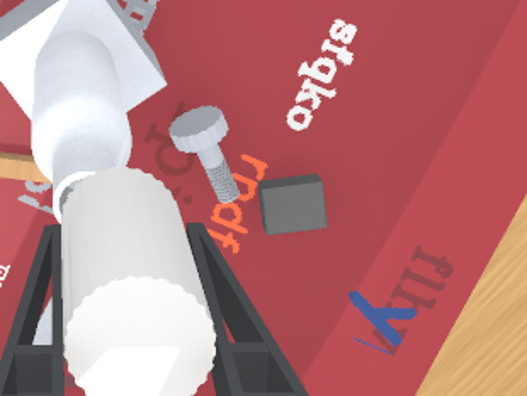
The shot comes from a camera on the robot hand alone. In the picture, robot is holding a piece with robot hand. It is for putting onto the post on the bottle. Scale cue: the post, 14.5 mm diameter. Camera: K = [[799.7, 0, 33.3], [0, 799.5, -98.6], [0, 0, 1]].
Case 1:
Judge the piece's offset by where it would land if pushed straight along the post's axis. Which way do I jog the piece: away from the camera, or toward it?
away
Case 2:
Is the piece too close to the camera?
Yes.
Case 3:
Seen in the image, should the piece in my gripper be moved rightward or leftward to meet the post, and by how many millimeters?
Leftward, 6 mm
